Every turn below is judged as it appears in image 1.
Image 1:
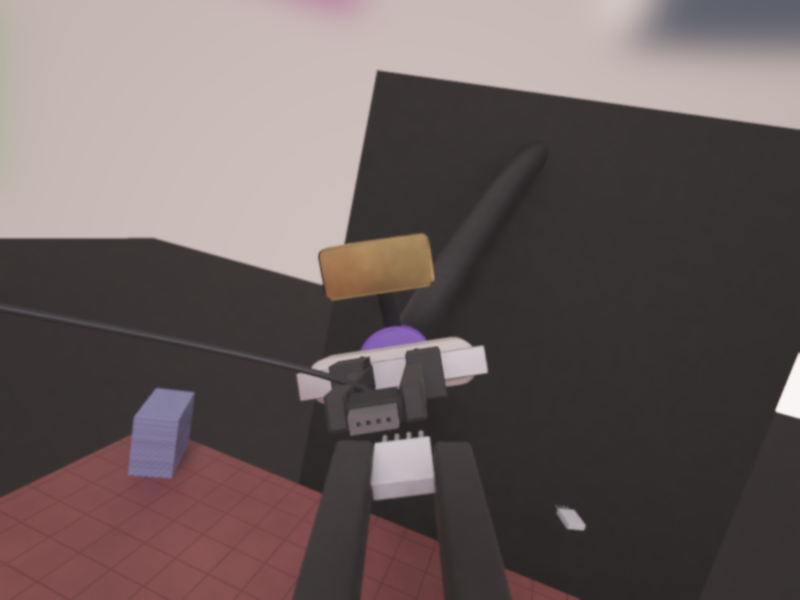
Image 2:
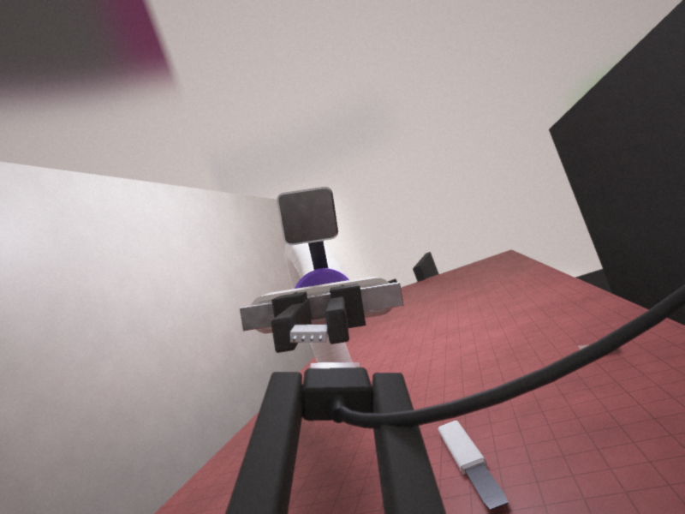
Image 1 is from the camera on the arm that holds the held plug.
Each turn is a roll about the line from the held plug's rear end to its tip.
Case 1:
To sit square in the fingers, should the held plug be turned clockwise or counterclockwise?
clockwise
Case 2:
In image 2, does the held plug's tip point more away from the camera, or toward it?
toward
